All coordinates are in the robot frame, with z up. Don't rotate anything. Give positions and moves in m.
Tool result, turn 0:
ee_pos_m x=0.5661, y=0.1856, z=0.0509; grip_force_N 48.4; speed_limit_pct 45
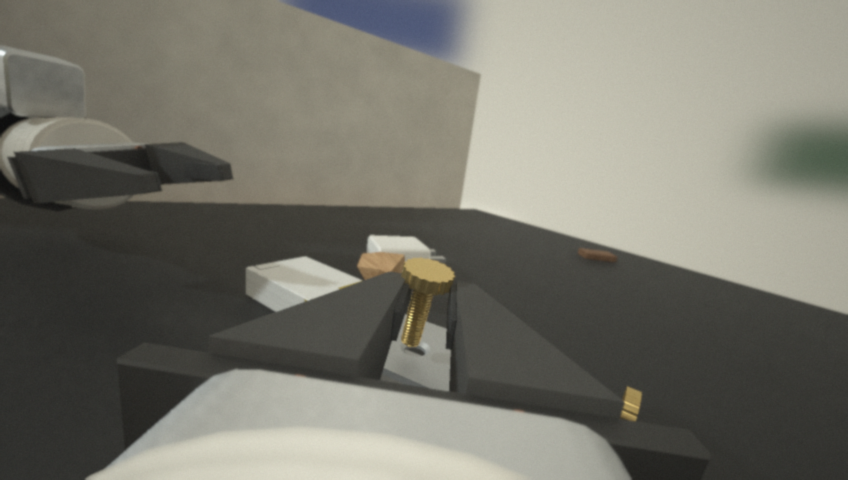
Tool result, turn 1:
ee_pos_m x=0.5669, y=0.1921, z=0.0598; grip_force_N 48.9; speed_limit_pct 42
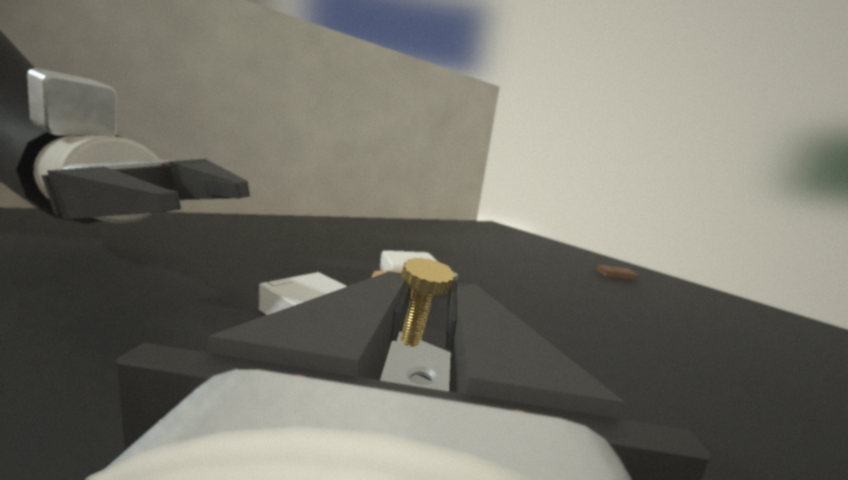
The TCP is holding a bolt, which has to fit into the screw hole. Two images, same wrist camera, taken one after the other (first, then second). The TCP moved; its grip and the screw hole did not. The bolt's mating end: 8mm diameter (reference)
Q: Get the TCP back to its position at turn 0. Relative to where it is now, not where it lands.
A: x=-0.0008, y=-0.0065, z=-0.0089
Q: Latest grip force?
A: 48.9 N
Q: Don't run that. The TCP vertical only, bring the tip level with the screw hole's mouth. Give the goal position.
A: x=0.5669, y=0.1921, z=0.0445
